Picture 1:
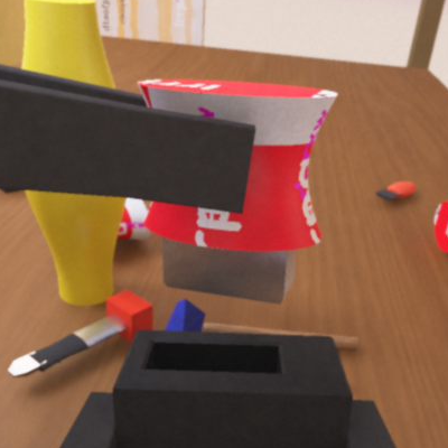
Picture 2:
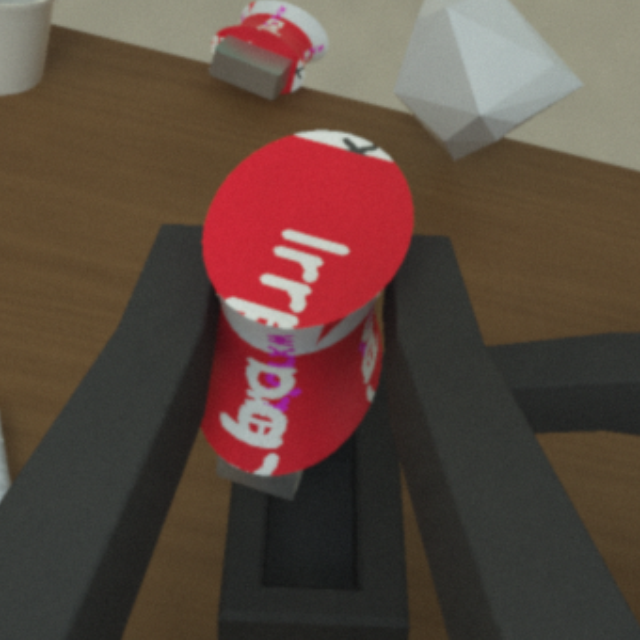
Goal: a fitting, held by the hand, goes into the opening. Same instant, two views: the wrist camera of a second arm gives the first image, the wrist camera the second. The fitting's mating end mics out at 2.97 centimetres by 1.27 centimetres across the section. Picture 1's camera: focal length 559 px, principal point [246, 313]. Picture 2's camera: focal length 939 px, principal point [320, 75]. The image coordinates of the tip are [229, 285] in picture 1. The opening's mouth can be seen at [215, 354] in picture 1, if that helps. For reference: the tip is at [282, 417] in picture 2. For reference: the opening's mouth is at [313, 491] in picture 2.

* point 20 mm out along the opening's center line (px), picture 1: [216, 278]
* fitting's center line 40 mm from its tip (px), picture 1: [234, 115]
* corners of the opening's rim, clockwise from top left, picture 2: [274, 411], [355, 414], [358, 585], [262, 581]
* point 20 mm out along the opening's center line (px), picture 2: [317, 420]
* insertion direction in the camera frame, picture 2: [-0.04, 0.83, 0.55]
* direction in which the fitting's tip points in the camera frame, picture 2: [-0.11, 0.83, 0.55]
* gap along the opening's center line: 16.3 mm
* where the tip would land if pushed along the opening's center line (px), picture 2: [280, 474]
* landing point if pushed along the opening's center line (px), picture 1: [227, 345]
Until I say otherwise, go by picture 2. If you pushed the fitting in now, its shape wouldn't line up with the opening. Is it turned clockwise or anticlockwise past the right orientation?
It's turned clockwise past it.
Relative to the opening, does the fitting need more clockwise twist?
No.
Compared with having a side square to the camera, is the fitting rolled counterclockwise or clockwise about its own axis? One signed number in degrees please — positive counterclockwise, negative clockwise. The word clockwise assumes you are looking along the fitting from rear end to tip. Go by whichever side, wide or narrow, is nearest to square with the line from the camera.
-11
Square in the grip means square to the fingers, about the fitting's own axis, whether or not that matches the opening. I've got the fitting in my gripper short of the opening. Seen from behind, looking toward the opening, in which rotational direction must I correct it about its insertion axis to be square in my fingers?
Counter-clockwise
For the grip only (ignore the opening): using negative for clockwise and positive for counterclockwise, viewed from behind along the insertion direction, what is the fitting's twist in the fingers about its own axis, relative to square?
-15°
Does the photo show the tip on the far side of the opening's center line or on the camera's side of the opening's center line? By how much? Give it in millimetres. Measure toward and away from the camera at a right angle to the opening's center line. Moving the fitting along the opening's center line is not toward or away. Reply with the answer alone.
far side, 3.0 mm
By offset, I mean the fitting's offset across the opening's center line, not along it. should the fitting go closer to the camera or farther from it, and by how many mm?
closer to the camera, 3.0 mm
